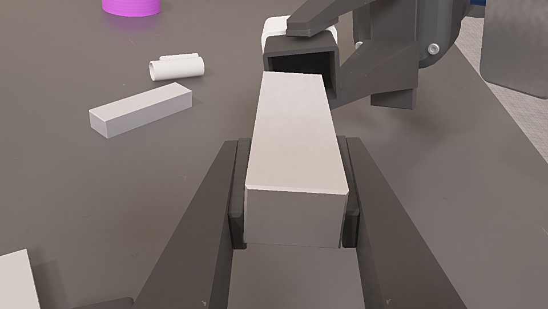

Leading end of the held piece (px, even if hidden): (291, 91)
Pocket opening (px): (302, 78)
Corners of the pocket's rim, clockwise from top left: (267, 57), (334, 50), (336, 99), (272, 104)
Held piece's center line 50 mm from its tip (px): (293, 195)
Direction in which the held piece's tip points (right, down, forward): [0.02, -0.45, 0.89]
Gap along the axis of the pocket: 12.4 mm
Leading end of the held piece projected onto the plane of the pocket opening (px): (290, 77)
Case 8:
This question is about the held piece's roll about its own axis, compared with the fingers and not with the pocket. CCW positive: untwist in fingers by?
+5.3°
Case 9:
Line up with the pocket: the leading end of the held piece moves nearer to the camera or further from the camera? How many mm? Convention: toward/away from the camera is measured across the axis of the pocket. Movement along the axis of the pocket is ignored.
Further, 0.6 mm
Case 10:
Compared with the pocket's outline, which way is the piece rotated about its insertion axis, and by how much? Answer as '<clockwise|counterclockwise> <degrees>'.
clockwise 9.1
